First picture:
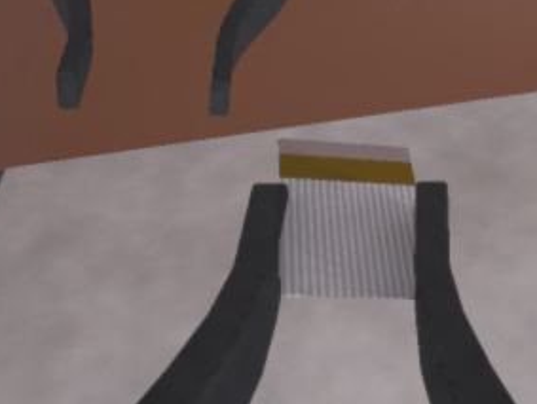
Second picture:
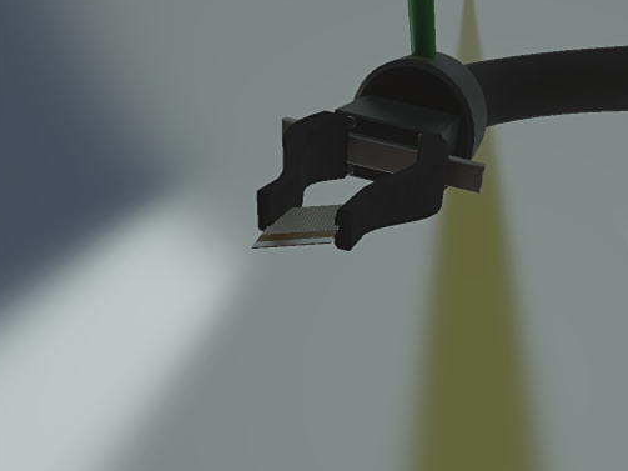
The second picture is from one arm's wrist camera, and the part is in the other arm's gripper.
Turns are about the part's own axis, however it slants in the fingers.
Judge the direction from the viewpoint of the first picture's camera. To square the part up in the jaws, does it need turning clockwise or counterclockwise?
Counterclockwise

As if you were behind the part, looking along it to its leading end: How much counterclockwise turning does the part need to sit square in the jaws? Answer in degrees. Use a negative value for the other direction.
14.1
